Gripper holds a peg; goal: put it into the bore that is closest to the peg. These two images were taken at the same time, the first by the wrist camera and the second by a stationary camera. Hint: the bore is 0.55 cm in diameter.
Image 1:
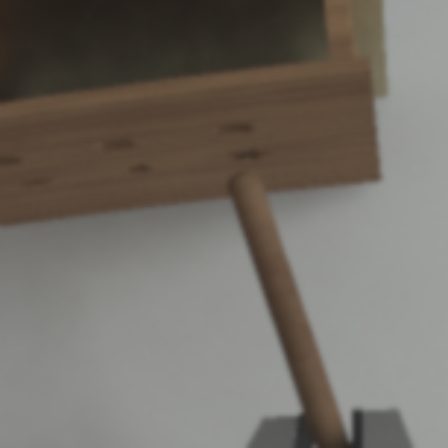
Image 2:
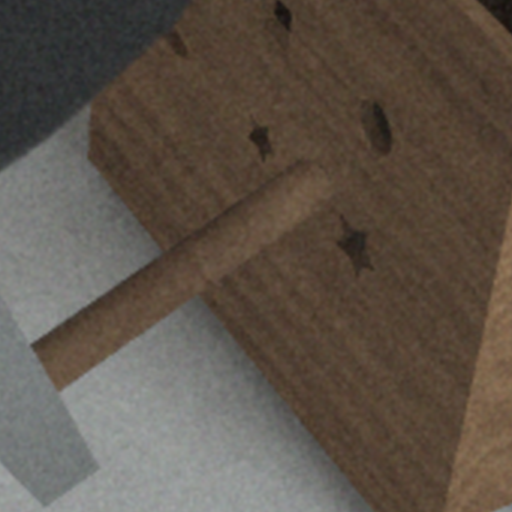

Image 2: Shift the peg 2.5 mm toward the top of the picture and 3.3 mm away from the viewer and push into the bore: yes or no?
No. That move goes the wrong way. Swing the peg's back end 10° toward the top of the picture and 9° away from the viewer, pivoting on its tip. Move the peg 2.5 mm toward the top of the picture and 3.3 mm toward the viewer. Then slide it straight in.
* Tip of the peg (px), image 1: x=240, y=175
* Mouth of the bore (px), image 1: x=234, y=129
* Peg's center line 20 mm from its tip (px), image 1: x=285, y=305
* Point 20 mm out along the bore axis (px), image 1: x=246, y=268
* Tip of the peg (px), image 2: x=318, y=177
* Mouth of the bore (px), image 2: x=374, y=126
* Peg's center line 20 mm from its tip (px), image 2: x=170, y=280
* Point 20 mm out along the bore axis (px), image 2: x=195, y=200
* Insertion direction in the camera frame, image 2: [0.86, -0.37, 0.35]
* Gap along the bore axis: 5.8 mm
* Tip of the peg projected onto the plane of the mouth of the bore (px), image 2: x=368, y=156
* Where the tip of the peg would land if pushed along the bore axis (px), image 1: x=237, y=136
